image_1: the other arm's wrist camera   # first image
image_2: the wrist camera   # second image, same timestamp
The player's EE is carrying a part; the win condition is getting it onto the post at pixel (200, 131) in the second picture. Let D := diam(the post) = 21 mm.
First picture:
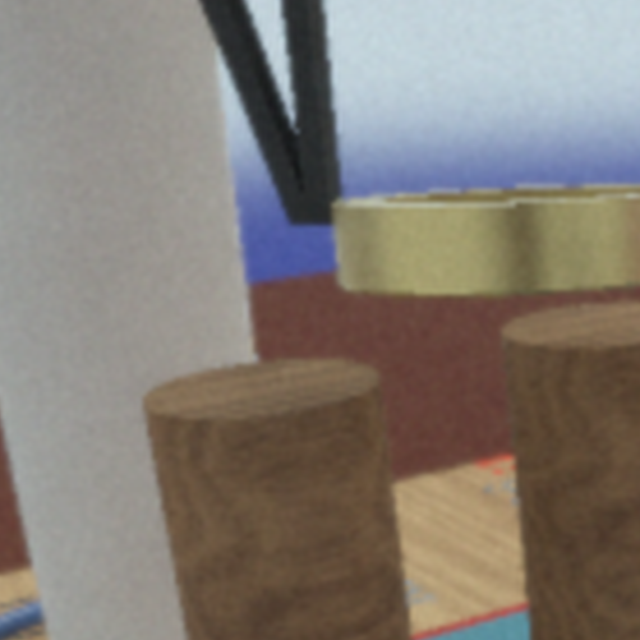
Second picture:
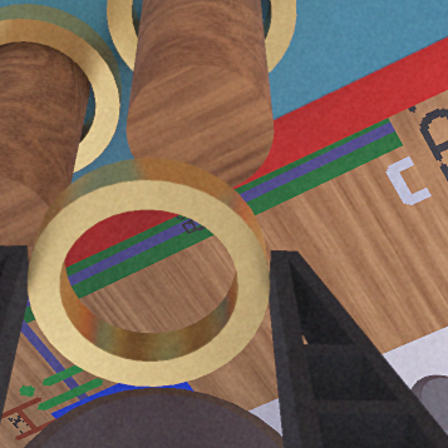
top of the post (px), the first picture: (603, 323)
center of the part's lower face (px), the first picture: (527, 276)
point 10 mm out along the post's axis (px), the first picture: (596, 225)
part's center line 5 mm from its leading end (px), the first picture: (523, 219)
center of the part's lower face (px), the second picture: (150, 261)
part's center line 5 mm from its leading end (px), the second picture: (149, 280)
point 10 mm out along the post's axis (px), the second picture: (199, 167)
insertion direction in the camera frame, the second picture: [-0.01, -0.52, 0.85]
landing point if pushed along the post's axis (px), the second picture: (153, 229)
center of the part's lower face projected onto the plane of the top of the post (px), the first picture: (534, 367)

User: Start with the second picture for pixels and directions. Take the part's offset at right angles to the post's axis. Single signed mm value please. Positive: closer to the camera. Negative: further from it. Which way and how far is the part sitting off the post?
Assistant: -17.0

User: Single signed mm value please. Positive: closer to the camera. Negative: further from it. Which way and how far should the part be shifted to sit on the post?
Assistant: 17.0

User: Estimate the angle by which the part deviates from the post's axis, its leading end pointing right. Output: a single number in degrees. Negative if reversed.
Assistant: -0.5

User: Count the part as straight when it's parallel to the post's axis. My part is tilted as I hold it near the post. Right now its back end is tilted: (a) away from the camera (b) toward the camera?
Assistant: b

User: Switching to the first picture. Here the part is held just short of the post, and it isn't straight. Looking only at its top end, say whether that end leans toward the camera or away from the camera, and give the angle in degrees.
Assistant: Away from the camera, 5.2°
